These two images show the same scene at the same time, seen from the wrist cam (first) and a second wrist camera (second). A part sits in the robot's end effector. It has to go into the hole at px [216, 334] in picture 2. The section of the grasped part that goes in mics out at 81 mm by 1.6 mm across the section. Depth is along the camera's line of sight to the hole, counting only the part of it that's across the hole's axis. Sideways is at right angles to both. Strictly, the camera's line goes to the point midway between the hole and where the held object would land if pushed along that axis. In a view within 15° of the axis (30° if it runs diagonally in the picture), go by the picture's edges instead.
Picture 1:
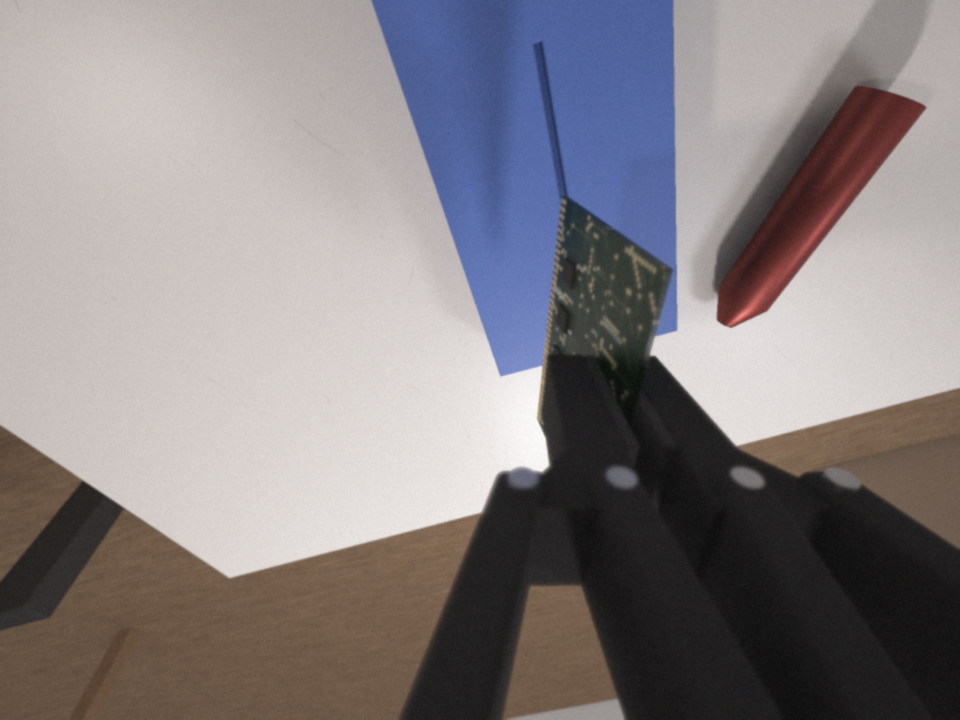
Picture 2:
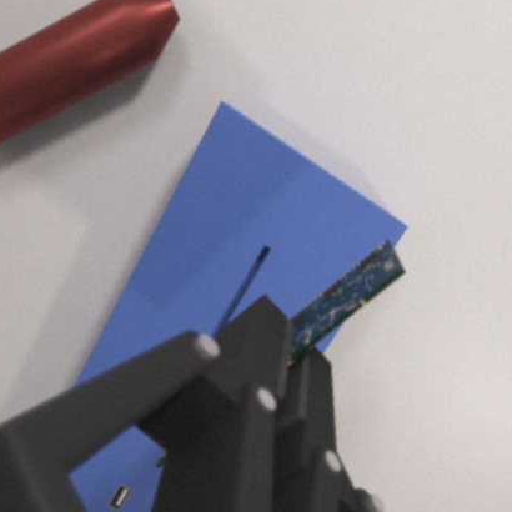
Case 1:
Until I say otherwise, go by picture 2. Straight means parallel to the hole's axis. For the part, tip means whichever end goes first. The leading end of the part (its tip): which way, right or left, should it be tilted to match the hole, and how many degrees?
Left, 8°
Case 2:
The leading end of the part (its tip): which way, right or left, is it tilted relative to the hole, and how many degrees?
Right, 8°
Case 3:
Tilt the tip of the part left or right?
Left
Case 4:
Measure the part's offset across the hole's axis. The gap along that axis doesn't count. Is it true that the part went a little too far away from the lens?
No
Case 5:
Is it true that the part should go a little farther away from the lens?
Yes
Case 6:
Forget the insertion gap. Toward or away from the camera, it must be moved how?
Away from the camera
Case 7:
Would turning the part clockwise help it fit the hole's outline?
No.
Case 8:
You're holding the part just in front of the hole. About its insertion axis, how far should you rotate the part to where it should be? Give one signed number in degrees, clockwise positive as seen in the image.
-17°
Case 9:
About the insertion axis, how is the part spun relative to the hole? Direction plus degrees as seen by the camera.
CW 17°
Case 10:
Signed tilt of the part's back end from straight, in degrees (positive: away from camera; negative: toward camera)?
-2°
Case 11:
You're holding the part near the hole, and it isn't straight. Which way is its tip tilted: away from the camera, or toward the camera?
away
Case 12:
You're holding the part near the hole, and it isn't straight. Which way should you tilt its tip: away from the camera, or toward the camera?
toward
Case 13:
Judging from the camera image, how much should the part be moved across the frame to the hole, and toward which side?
27.3 mm toward the left
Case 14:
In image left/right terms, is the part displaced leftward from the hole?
No
